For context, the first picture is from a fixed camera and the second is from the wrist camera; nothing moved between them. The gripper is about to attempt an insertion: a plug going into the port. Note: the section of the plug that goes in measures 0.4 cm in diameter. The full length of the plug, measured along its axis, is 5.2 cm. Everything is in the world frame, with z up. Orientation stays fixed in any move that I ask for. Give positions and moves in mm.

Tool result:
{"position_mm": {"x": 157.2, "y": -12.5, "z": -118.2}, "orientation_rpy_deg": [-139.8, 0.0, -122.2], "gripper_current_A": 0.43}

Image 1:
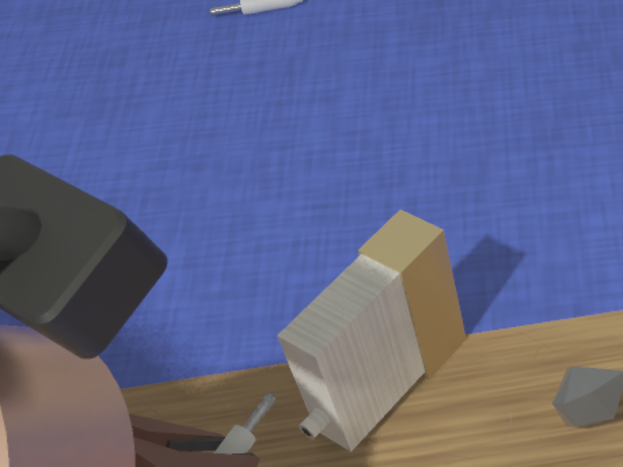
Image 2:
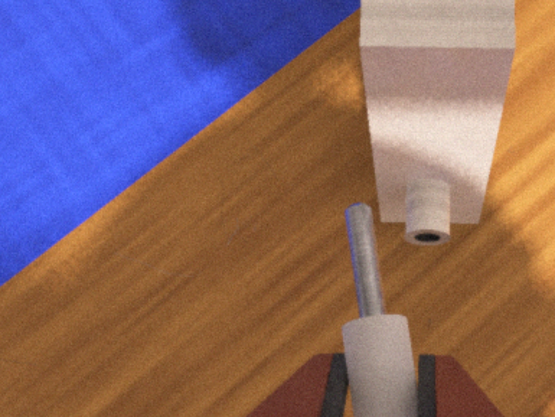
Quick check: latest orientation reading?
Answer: [-139.8, 0.0, -122.2]
